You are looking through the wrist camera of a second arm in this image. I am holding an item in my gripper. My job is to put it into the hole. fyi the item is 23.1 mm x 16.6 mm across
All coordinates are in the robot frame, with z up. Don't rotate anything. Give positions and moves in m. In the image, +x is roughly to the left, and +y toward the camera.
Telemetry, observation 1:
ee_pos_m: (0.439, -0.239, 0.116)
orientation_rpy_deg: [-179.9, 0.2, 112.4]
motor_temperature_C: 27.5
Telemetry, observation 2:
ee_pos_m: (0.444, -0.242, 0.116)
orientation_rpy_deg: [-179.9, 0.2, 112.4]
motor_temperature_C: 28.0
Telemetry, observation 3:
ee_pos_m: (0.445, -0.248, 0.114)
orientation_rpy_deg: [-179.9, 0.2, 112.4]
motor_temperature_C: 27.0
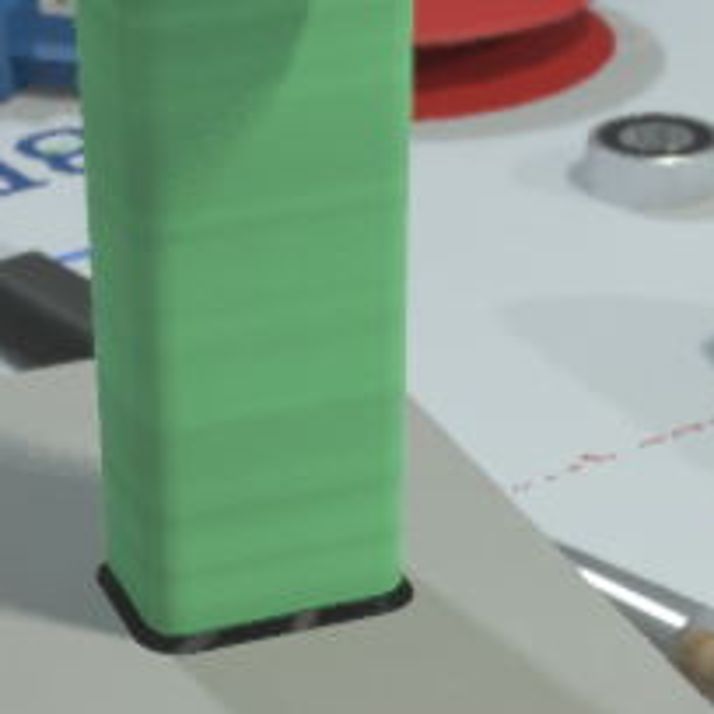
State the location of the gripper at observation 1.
(0.439, -0.239, 0.116)
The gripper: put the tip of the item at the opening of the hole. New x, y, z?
(0.445, -0.248, 0.113)
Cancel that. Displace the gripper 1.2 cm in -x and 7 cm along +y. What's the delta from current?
(-0.012, 0.070, 0.000)
